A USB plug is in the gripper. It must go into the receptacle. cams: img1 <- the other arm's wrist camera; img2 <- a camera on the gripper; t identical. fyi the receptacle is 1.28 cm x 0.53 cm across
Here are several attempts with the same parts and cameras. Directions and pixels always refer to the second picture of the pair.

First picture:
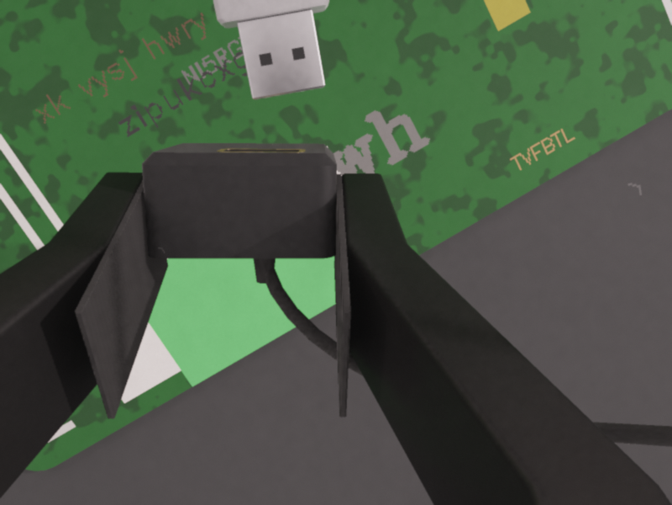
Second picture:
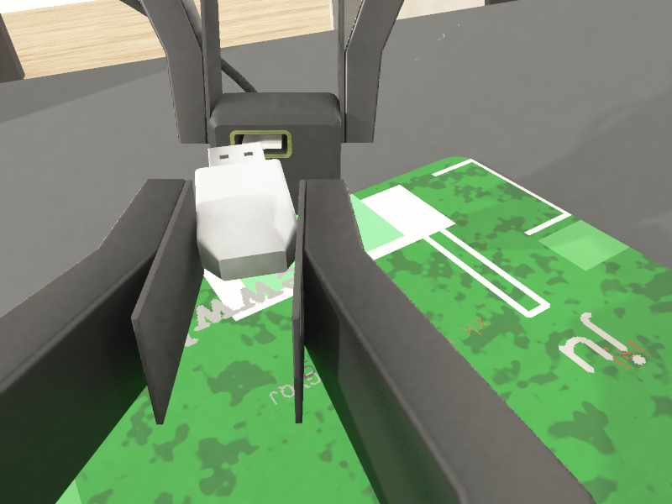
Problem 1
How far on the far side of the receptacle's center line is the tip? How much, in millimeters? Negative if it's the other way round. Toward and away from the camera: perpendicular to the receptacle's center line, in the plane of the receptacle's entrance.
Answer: -0.4

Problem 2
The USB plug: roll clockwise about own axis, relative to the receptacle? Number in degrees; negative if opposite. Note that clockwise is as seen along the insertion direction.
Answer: -2.3

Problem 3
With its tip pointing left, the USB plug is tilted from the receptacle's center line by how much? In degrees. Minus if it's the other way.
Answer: 10.0

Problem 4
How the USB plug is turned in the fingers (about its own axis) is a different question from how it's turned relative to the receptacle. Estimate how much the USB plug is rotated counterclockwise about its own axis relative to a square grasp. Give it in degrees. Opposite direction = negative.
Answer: 3.0

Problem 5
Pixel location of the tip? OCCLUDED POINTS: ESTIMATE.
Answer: [235, 153]

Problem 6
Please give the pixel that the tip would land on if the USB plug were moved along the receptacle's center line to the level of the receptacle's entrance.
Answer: [240, 137]

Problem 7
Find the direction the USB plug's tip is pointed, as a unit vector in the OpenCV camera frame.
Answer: [-0.20, -0.56, 0.81]

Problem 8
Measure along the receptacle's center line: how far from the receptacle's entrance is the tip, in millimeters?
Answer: 9.5 mm

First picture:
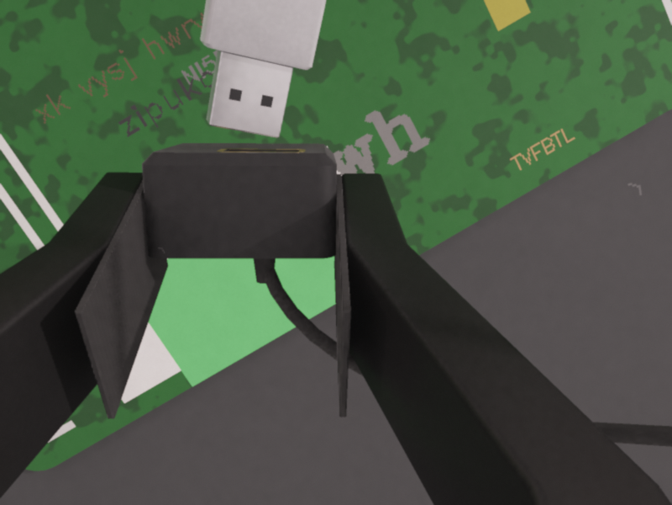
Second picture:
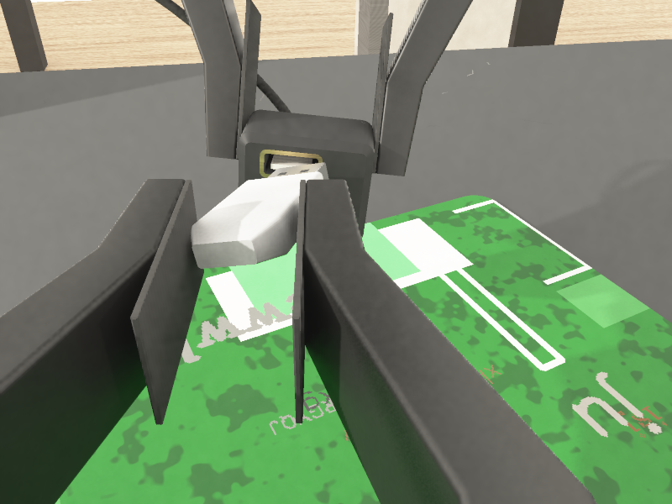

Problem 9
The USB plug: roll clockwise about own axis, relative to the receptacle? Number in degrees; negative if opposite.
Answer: -17.8

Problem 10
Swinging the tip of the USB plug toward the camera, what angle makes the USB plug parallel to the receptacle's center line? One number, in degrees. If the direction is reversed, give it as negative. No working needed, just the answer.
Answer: 4.1

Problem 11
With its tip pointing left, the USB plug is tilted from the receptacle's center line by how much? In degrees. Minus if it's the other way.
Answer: -13.5

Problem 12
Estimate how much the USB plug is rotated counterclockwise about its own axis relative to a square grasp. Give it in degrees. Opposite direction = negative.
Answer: 12.1

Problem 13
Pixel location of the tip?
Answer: [303, 174]

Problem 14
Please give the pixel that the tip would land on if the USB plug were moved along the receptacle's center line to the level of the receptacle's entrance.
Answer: [304, 168]

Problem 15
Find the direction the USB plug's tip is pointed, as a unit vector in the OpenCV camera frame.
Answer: [0.24, -0.41, 0.88]

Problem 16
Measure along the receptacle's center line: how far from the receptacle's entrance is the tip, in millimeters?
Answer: 3.5 mm
